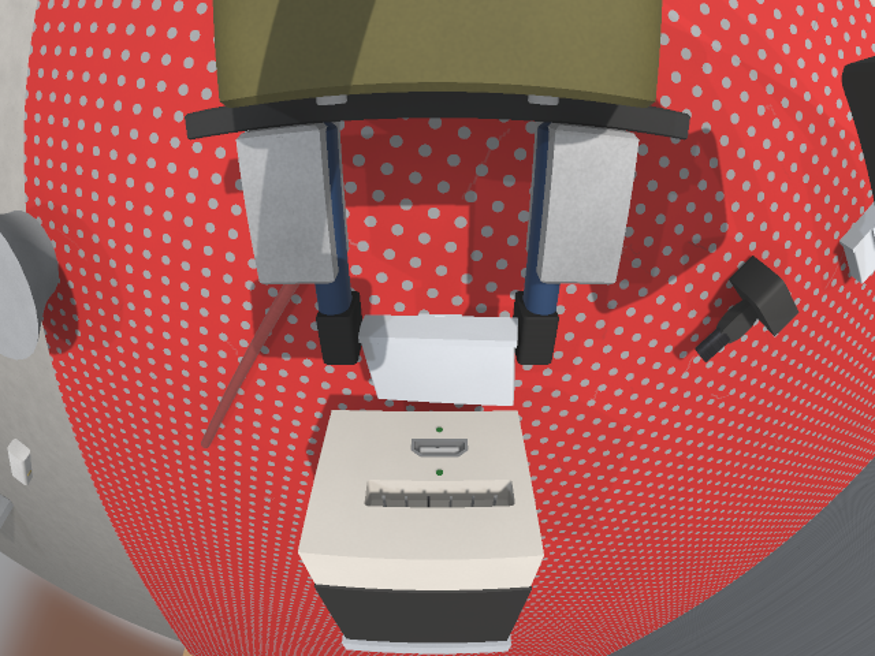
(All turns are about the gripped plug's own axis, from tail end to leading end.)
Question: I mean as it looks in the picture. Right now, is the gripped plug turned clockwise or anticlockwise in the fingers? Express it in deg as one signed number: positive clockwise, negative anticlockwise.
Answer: 9.9

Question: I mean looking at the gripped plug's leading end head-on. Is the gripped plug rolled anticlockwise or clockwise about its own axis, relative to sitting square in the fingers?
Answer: Anticlockwise

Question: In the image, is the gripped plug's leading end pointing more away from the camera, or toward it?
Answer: Away
